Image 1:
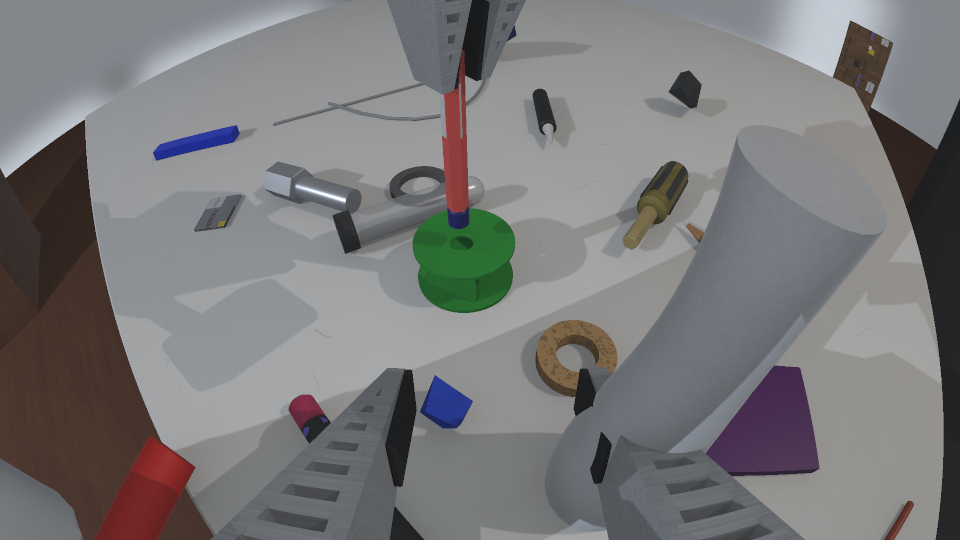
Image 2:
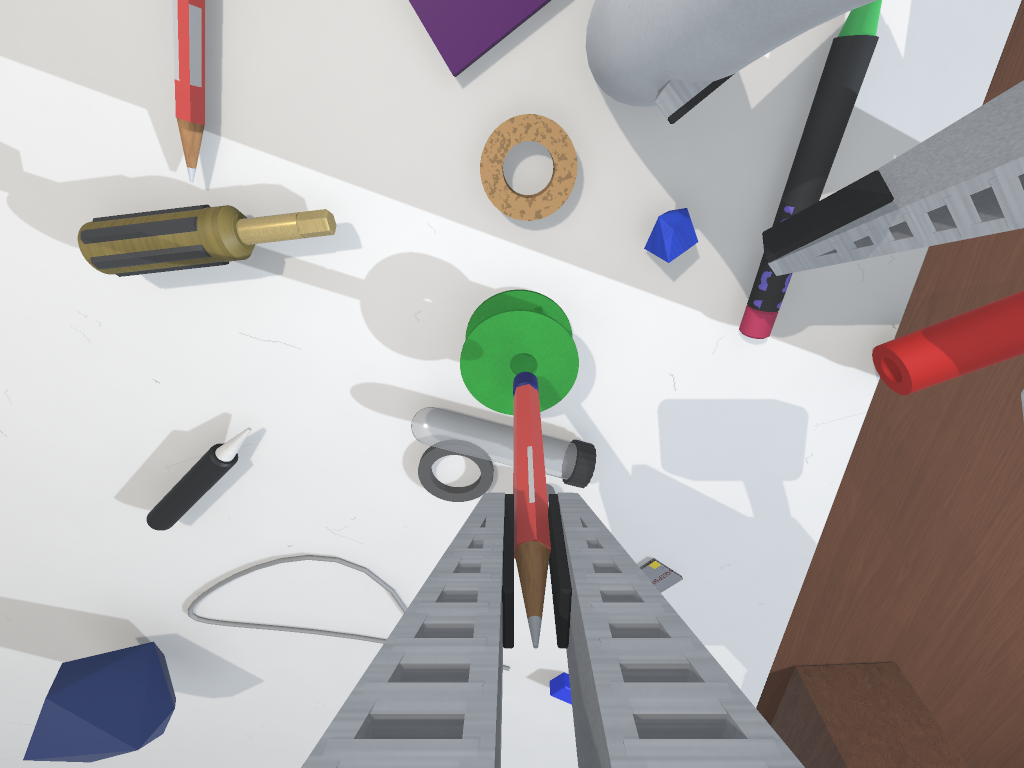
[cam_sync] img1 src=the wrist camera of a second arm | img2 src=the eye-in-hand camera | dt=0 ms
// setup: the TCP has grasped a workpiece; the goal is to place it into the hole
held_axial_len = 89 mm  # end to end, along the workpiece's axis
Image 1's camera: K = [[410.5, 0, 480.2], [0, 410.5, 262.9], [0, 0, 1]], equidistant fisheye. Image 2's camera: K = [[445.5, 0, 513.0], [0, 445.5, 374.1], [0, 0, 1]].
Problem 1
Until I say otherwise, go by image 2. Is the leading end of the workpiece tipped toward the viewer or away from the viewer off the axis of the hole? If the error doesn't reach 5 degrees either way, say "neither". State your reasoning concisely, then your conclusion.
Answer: If it were straight, the workpiece would be seen about 31° from end-on
It's seen about 31° from end-on
Its back end leans 31 - 31 = 0°
Answer: neither
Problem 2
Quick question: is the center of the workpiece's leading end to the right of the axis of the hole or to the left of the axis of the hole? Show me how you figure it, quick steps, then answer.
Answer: Leading end at [525, 380], hole at [522, 365]
Gap along the axis ≈ 9.9 mm
Pushed straight in, it lands at [524, 367]
Its miss has a component of 2.1 px to the right
Scale that way ≈ 2.77 px/mm
Offset = 2.1 / 2.77 = 0.8 mm
Answer: Right
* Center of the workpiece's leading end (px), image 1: [458, 223]
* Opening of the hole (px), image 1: [462, 241]
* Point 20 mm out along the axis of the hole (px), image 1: [460, 203]
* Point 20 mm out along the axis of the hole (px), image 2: [523, 395]
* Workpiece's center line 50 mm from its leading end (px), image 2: [529, 484]
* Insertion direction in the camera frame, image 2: [0.00, -0.50, 0.87]
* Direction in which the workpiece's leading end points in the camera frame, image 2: [0.00, -0.50, 0.87]
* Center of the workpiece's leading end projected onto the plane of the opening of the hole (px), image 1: [459, 242]
